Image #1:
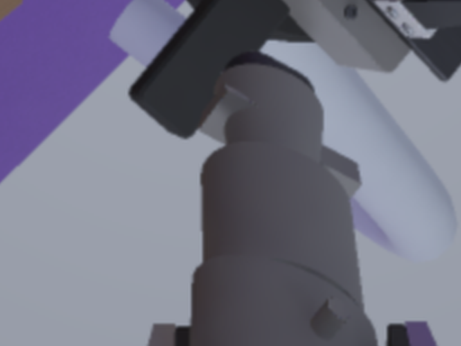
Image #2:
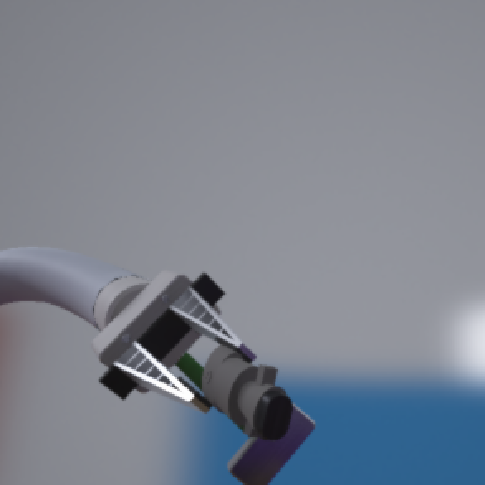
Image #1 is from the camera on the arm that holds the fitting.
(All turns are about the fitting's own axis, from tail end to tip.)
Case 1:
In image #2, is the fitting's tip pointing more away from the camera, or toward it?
toward
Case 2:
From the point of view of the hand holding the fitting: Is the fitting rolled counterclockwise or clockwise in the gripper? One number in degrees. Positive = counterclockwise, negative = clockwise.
-32
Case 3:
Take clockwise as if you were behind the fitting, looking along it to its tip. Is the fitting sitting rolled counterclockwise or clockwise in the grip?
clockwise
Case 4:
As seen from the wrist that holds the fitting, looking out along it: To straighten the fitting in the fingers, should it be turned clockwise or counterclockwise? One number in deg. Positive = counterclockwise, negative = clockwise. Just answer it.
32
